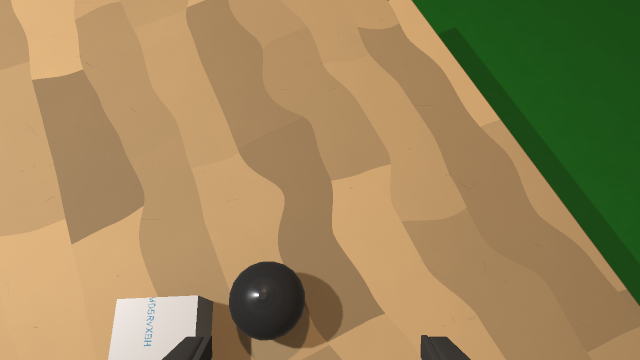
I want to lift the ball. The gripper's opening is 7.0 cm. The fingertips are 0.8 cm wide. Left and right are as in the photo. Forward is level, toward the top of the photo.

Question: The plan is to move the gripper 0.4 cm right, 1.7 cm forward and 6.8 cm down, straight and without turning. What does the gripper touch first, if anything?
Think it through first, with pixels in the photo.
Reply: Path of the gripper's tip: (316, 345) to (325, 309)
Height above the table: 9.0 cm to 2.2 cm
After 5.6 cm, a finger hits the ball at (249, 318).
Answer: The ball
